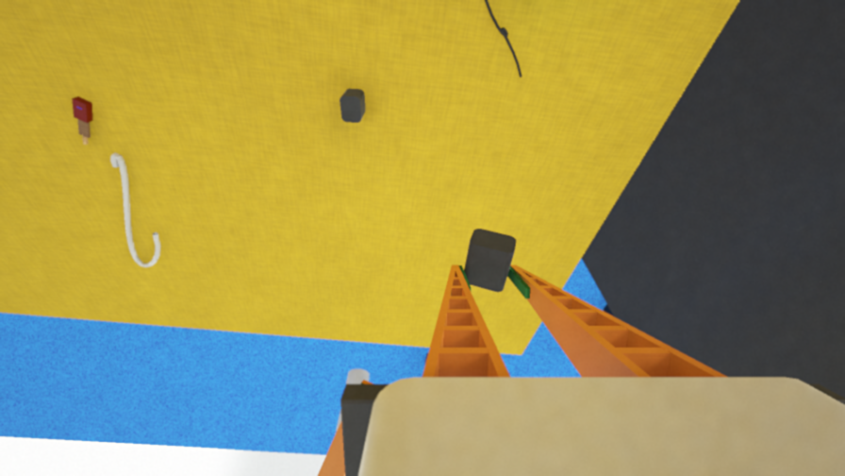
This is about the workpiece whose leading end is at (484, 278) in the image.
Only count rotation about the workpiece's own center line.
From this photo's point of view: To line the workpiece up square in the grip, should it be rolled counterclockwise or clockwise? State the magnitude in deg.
Counterclockwise, 19°
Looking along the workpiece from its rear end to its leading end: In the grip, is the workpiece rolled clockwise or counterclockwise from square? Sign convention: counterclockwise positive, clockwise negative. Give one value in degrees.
-19
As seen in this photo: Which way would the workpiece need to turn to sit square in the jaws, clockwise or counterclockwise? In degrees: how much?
Counterclockwise, 19°
